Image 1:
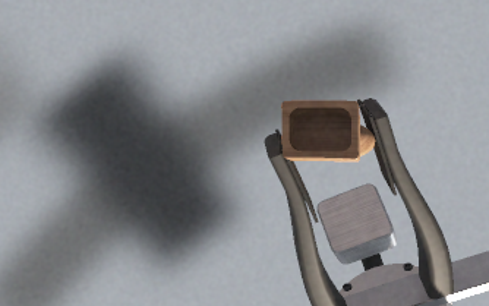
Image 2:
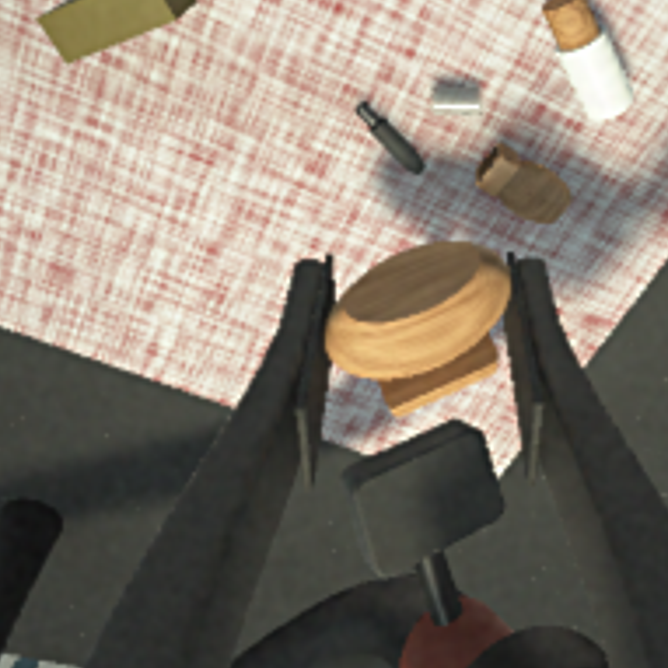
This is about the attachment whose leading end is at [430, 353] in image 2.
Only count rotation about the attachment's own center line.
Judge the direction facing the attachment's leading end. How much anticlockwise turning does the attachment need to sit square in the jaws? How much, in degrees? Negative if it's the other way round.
22
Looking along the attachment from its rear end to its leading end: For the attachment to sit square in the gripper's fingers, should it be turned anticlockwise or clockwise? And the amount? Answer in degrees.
22 degrees clockwise
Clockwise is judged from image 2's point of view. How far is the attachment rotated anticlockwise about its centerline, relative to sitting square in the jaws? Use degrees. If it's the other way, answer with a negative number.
22
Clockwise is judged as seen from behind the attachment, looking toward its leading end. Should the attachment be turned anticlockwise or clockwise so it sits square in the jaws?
clockwise
